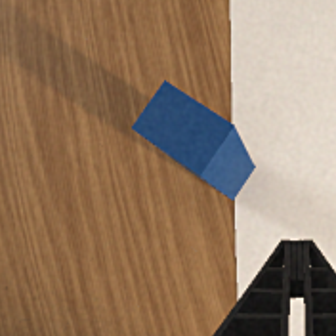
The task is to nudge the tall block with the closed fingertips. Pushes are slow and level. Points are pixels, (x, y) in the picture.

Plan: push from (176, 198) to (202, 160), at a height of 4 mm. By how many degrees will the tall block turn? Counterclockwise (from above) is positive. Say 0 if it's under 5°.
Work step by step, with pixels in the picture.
In the picture, it goes mostly up.
The center of mass is at (204, 151). Projected to the push's height, it's at (219, 167).
The push's line passes left of the center of mass.
Pushing up, left of the center of mass, turns it clockwise.
Answer: -25
